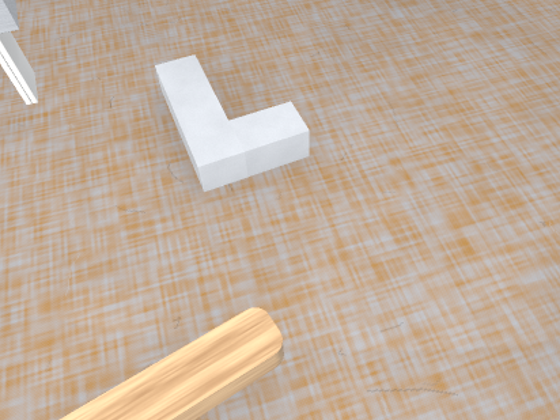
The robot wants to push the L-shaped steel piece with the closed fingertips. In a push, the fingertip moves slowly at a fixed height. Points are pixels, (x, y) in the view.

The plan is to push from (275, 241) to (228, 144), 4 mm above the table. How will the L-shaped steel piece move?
It slides along with almost no turn.
